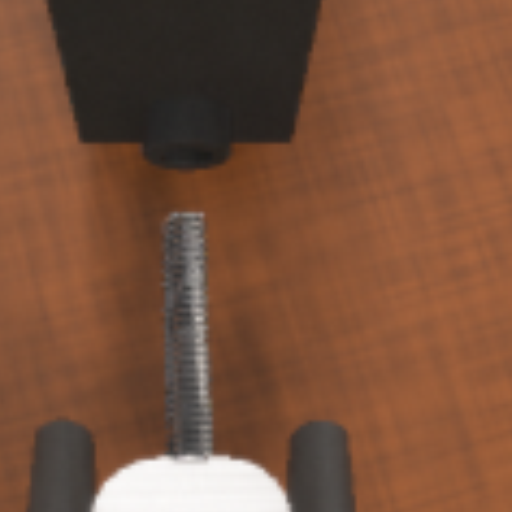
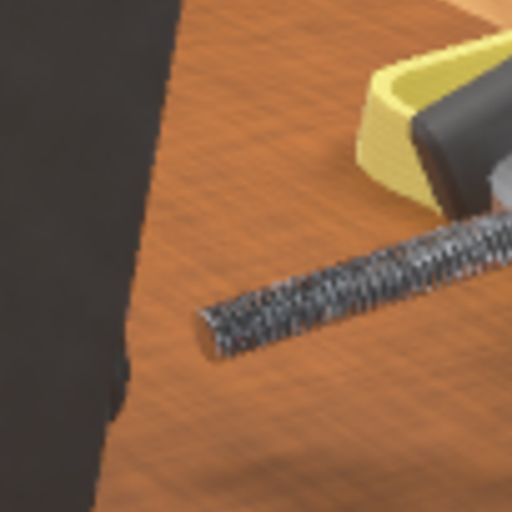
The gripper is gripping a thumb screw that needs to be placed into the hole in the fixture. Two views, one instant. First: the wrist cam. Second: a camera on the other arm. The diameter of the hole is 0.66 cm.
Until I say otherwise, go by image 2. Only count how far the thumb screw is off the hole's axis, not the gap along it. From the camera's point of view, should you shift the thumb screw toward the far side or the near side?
The far side
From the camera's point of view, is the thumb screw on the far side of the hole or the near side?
The near side
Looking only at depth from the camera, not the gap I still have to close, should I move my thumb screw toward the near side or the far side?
Toward the far side.
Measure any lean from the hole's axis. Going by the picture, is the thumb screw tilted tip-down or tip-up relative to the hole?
tip-down
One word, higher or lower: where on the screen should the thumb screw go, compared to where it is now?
lower
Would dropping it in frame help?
Yes
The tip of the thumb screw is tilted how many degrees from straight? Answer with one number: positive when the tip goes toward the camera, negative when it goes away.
-7°
